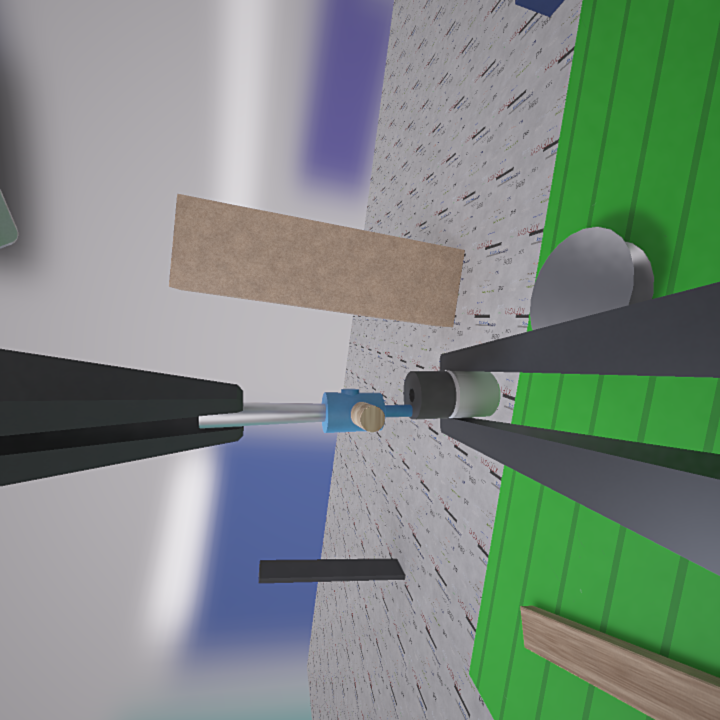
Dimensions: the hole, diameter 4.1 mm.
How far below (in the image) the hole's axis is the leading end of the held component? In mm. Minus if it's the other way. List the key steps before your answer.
Tip at (410,410), hole at (411,395)
Gap along the axis ≈ 0.2 mm
Pushed straight in, it lands at (411,410)
Its miss has a component of 15.5 px toward the bottom of the picture
Scale that way ≈ 3.48 px/mm
Offset = 15.5 / 3.48 = 4.5 mm
Answer: 4.5

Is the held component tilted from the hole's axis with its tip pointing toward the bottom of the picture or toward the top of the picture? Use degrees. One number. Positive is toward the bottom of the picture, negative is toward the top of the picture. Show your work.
Tip at (410,410)
50 mm back along its center line: (228,414)
If it were straight, that would be at (228,417)
The difference has a component of 2.5 px toward the top of the picture
At about 3.93 px/mm, that's 2.5 / 3.93 = 0.6 mm
Its rear end leans asin(0.6 / 50) = 1° that way, so its tip points toward the bottom of the picture
Answer: 1

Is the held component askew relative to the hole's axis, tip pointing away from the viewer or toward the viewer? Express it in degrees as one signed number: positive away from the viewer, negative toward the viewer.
1

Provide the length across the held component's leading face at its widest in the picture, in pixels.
12 px

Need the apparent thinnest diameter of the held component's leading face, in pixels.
5 px

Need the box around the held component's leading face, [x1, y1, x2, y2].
[408, 404, 412, 416]

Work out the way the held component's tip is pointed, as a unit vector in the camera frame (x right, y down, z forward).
[0.97, 0.01, 0.26]

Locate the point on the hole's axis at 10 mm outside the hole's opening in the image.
(378,396)
